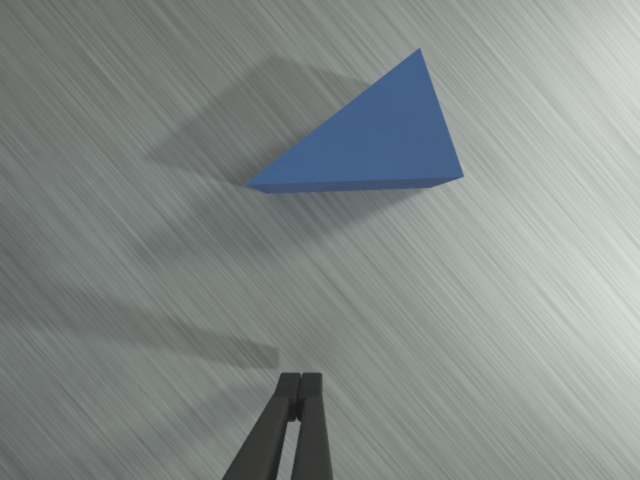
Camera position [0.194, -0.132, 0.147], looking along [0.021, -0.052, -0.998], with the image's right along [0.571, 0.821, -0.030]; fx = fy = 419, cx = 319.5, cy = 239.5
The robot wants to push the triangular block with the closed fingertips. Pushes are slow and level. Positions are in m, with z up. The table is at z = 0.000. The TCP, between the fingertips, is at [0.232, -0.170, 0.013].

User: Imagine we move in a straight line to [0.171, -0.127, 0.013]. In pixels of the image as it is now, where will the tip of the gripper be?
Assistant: [301, 150]

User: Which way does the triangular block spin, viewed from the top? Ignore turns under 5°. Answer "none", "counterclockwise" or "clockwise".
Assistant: clockwise

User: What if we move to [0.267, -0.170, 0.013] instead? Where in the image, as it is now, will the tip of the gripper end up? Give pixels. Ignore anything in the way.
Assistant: [363, 471]

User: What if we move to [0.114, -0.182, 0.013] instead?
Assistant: [59, 103]

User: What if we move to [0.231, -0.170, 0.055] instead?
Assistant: [286, 453]

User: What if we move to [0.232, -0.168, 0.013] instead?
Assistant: [306, 380]
